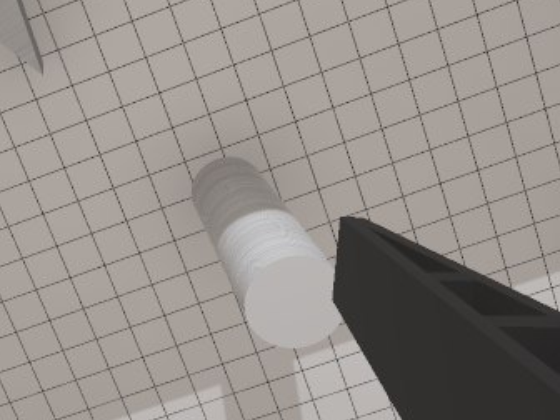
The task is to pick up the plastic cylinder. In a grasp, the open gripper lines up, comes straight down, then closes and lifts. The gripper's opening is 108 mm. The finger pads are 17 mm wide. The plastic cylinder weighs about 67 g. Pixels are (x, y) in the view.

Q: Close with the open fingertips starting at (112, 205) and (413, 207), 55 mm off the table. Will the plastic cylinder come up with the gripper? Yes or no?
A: Yes
